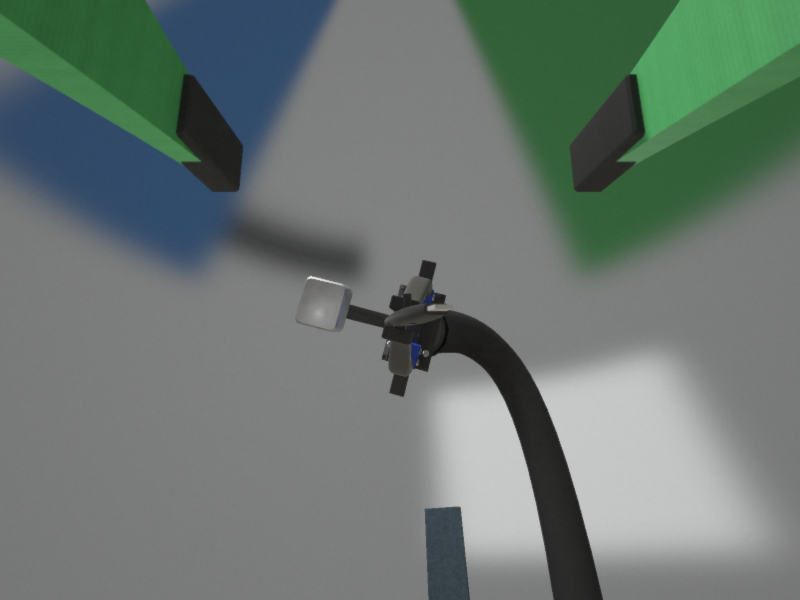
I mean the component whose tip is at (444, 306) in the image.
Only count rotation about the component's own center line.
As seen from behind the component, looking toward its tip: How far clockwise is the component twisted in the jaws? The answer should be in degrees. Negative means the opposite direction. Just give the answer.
14.0
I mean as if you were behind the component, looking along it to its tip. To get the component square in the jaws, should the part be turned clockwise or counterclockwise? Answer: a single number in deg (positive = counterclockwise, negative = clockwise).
14.0
